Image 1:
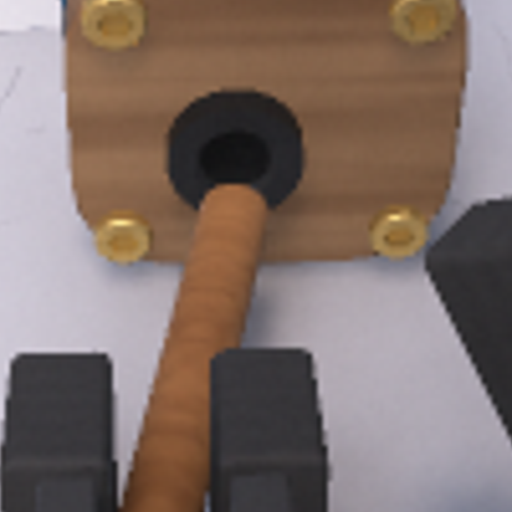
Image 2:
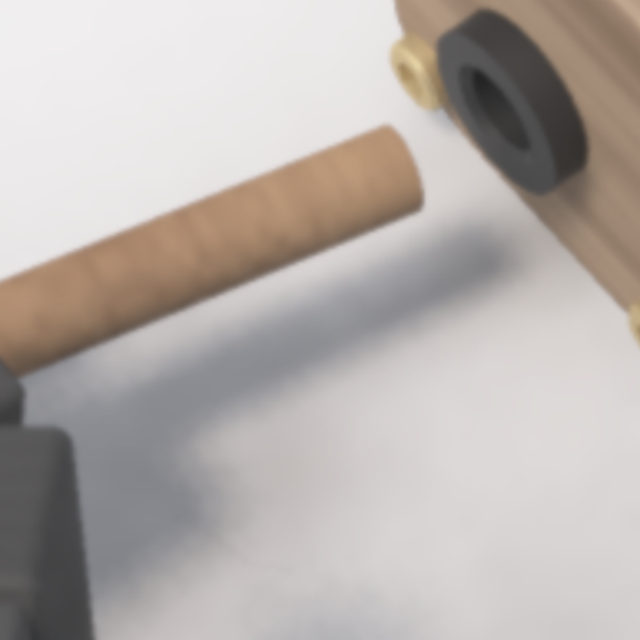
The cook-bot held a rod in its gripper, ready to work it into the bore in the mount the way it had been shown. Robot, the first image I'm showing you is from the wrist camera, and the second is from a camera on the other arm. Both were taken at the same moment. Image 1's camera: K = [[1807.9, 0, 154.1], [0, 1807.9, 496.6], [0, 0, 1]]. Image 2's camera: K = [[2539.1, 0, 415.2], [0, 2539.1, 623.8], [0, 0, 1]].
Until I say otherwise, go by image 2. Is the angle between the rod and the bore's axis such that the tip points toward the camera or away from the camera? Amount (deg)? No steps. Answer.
Away, 1 deg
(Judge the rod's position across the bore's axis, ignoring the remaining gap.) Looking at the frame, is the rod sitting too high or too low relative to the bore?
Too high
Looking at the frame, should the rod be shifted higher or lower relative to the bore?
Lower
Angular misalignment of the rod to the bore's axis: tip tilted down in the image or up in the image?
Down
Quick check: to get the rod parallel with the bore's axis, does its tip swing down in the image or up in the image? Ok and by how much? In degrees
Up, 12 deg
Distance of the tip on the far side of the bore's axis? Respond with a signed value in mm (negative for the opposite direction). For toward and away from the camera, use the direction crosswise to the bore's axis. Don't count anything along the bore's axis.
0
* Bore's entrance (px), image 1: (235,165)
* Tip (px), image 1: (234,213)
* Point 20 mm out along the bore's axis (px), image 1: (244,294)
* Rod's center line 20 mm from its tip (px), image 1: (205,332)
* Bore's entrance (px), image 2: (494,115)
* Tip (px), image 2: (401,168)
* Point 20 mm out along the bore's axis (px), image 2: (287,260)
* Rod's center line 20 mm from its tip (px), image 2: (163,266)
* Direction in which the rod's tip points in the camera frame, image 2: [0.88, -0.41, 0.26]
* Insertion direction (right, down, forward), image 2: [0.78, -0.59, 0.21]
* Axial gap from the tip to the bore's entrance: 9 mm
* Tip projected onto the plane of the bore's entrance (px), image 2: (491,105)
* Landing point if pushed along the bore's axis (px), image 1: (231,159)
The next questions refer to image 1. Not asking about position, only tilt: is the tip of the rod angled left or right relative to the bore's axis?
Right
